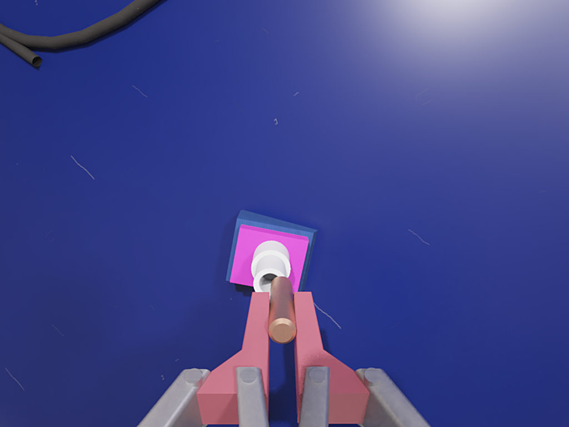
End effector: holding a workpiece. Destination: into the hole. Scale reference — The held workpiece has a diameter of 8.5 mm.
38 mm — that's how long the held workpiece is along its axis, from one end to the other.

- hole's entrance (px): (270, 284)
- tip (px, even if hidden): (281, 285)
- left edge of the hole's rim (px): (259, 283)
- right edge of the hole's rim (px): (281, 284)
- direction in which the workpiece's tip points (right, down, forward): [0.00, -0.20, 0.98]
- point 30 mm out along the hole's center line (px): (268, 318)
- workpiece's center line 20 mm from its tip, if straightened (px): (281, 307)
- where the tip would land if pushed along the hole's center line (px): (281, 283)

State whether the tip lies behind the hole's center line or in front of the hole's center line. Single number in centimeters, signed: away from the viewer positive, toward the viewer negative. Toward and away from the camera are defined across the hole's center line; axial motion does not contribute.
-0.03

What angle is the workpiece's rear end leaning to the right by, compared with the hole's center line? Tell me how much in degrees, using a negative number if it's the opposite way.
0

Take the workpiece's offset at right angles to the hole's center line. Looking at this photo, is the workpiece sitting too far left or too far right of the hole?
It's sitting too far right.
